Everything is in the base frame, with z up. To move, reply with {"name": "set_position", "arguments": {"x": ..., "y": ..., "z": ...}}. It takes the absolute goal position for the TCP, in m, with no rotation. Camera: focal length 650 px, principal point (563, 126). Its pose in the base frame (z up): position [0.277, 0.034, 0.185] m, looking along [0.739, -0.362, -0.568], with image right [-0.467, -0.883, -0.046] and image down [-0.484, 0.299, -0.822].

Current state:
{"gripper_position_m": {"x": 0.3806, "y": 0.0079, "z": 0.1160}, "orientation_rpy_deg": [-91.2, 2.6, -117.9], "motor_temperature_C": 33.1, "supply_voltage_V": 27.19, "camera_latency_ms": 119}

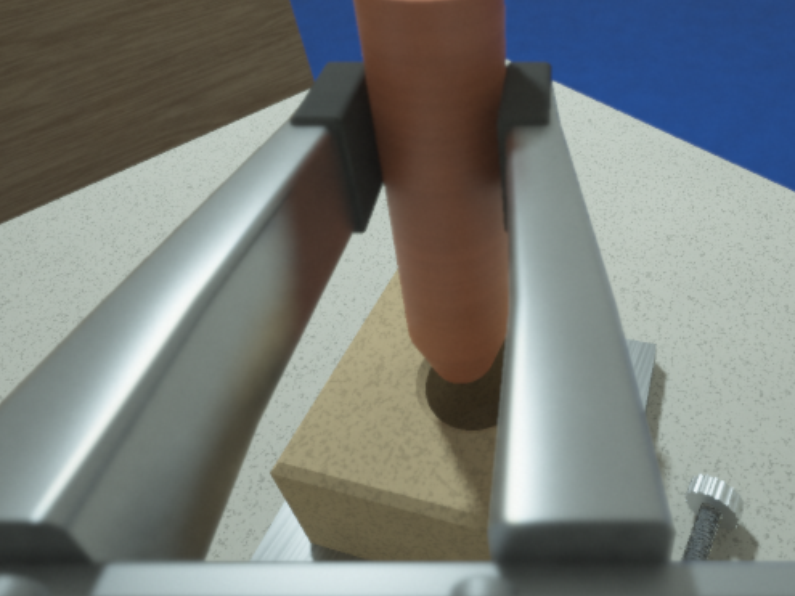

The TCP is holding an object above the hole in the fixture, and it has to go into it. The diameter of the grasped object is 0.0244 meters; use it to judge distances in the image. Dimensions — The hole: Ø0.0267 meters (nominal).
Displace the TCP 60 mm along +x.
{"name": "set_position", "arguments": {"x": 0.4406, "y": 0.0079, "z": 0.1160}}
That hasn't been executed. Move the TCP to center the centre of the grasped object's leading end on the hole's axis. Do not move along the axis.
{"name": "set_position", "arguments": {"x": 0.3758, "y": 0.0062, "z": 0.1160}}
